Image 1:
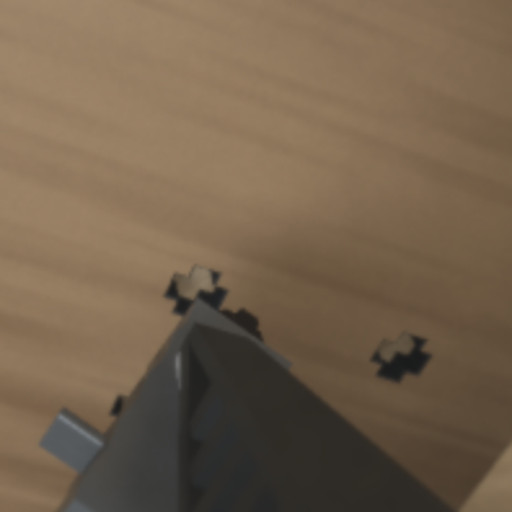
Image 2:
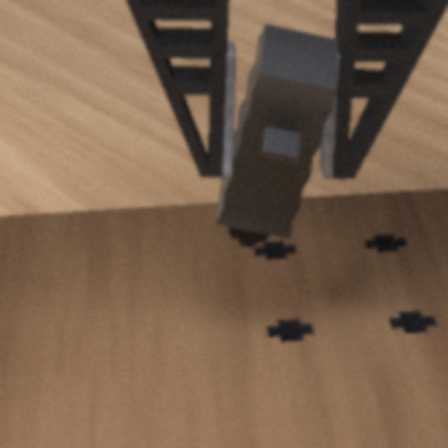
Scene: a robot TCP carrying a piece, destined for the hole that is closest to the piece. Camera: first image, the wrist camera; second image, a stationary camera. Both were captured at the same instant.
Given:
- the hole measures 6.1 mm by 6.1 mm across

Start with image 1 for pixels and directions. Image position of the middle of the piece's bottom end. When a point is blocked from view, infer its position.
(240, 325)

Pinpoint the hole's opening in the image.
(196, 293)

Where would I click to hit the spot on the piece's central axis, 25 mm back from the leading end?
(142, 497)

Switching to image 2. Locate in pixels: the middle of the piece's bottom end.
(246, 236)

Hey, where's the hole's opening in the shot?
(290, 330)

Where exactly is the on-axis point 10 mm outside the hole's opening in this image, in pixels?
(288, 266)

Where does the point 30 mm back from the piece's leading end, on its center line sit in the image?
(295, 72)

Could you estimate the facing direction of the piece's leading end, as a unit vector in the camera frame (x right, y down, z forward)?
[-0.22, 0.66, 0.72]

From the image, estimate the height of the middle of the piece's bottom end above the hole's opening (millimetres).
15 mm

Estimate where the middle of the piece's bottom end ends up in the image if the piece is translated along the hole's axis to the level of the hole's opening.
(250, 330)

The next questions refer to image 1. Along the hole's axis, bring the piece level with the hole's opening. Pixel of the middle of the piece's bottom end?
(222, 252)

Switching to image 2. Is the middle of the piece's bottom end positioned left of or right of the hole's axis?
left

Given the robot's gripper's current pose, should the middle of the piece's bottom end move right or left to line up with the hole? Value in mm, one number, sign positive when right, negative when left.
6

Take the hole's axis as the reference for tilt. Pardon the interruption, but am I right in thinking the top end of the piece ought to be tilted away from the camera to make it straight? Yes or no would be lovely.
Yes

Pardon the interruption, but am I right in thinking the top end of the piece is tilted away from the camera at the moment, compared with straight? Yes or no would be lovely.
No

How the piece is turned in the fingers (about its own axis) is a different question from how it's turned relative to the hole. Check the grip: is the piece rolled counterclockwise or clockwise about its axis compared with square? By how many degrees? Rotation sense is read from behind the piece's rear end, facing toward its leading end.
clockwise, 7°

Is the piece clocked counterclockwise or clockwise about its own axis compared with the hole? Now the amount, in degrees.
clockwise, 7°

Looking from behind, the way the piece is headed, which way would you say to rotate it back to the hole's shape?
Counterclockwise.

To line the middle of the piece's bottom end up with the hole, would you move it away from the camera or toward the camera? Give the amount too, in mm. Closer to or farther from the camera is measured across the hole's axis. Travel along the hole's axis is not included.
0 mm

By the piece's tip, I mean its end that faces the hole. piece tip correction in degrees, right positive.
13

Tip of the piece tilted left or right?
Left

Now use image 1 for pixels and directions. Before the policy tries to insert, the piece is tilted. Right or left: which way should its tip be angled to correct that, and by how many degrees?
Left, 25 degrees

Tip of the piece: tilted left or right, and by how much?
Right by 25°
